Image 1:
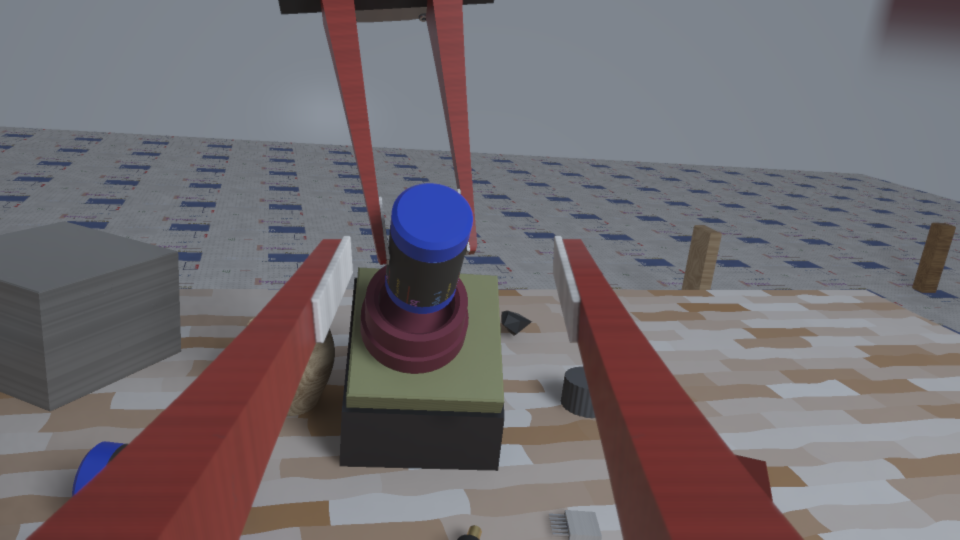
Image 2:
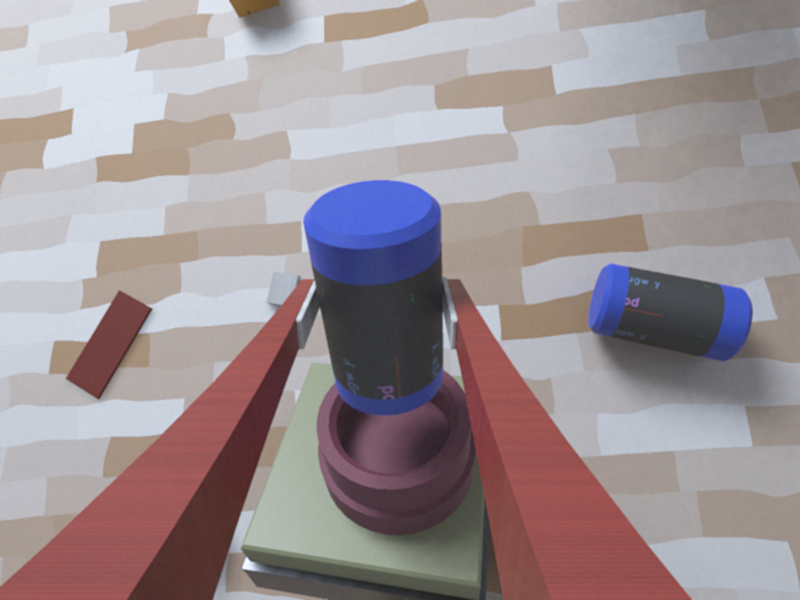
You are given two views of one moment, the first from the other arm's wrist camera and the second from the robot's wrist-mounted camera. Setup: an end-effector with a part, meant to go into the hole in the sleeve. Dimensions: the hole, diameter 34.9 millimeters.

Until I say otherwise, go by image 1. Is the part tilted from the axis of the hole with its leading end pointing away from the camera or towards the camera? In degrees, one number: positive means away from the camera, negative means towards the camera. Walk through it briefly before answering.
If it were straight, the part would be seen about 36° from end-on
It's seen about 30° from end-on
Its rear end leans 36 - 30 = 6° towards the camera, so its leading end points away from the camera
Answer: 6
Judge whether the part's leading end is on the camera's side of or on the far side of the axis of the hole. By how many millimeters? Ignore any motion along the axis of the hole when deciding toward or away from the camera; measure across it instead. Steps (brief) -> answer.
Image 1: leading end at (420, 284), hole at (417, 297)
Image 2: leading end at (389, 377), hole at (393, 415)
Let g be the gap along the axis, d the offset away from image 1's camera, and s the offset to the right in image 1
s ≈ 0.7 mm
In image 1 it looks 5.7 mm out along the axis: 0.58 g + 0.82 d = 5.7
In image 2 it looks 10.4 mm out along the axis: 0.56 g - 0.77 d + 0.3 s = 10.4
Solving: g = 14.1 mm, d = -3.0 mm
Answer: Camera's side, 3.0 mm
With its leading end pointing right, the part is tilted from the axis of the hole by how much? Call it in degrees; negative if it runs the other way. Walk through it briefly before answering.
Leading end at (420, 284)
50 mm back along its center line: (432, 218)
If it were straight, that would be at (430, 207)
The difference has a component of 3.0 px right
At about 2.65 px/mm, that's 3.0 / 2.65 = 1.1 mm
Its rear end leans asin(1.1 / 50) = 1° that way, so its leading end points left
Answer: -1
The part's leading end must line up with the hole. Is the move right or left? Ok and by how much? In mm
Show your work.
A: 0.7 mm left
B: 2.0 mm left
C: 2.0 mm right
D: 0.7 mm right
Leading end at (420, 284), hole at (417, 297)
Gap along the axis ≈ 14.1 mm
Pushed straight in, it lands at (418, 303)
Its miss has a component of 1.6 px right
Scale that way ≈ 2.23 px/mm
Offset = 1.6 / 2.23 = 0.7 mm
Answer: A
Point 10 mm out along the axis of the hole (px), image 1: (418, 284)
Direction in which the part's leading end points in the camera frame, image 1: [-0.15, 0.52, 0.84]
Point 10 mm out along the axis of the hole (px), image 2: (390, 395)
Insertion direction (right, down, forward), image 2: [0.07, 0.73, 0.68]
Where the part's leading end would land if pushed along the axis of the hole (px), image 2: (393, 406)
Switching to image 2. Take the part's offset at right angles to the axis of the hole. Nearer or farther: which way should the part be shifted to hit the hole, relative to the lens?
Nearer
